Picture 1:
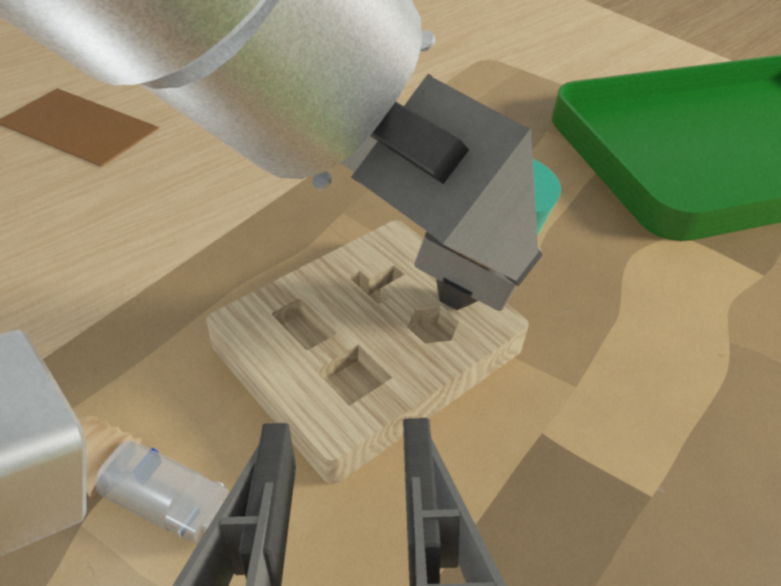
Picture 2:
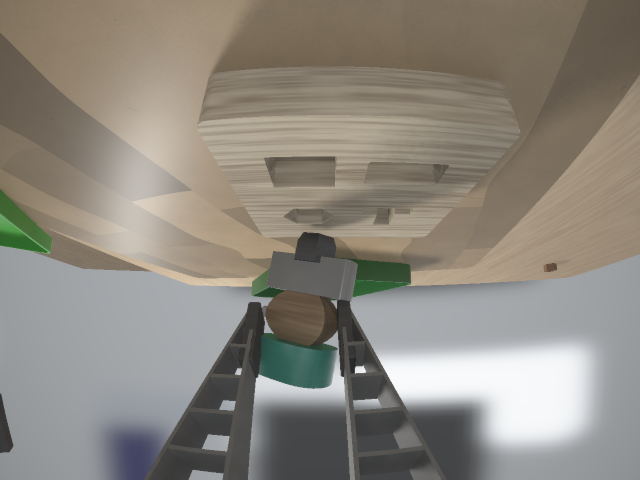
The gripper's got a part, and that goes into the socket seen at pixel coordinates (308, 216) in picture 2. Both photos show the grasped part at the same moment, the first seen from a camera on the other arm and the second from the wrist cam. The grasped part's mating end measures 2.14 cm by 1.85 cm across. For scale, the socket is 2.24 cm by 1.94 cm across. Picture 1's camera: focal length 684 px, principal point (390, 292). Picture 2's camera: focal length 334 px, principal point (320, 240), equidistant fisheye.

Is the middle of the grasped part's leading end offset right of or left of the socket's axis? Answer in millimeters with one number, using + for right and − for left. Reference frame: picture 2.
+4.5

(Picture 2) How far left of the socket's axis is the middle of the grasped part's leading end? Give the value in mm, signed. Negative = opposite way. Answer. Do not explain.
-4.5

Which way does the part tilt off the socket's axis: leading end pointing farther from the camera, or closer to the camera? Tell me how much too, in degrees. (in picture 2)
closer, 5 degrees

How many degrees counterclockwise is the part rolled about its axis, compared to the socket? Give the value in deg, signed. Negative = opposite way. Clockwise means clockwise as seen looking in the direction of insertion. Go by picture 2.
+24

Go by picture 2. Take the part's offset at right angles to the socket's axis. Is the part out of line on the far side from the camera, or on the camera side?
On the far side from the camera, 15.8 mm.

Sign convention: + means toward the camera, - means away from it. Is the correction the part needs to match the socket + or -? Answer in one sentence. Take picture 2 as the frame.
The correction is +.

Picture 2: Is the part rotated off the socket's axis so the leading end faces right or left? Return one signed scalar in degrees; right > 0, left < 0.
+10

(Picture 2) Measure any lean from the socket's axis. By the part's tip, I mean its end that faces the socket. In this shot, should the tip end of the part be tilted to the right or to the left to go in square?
It should be tilted to the left.
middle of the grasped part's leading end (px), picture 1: (454, 295)
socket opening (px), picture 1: (432, 324)
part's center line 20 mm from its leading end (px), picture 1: (468, 265)
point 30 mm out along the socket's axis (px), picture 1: (439, 273)
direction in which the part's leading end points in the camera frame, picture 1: [-0.22, 0.62, 0.75]
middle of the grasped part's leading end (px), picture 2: (317, 236)
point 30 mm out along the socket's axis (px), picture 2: (307, 283)
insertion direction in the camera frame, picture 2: [0.01, -0.96, 0.27]
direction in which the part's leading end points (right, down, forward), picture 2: [0.18, -0.97, 0.18]
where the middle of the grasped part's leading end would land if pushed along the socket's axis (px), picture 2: (318, 227)
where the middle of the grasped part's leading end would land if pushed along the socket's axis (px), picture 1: (453, 302)

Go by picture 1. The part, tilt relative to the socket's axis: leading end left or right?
left
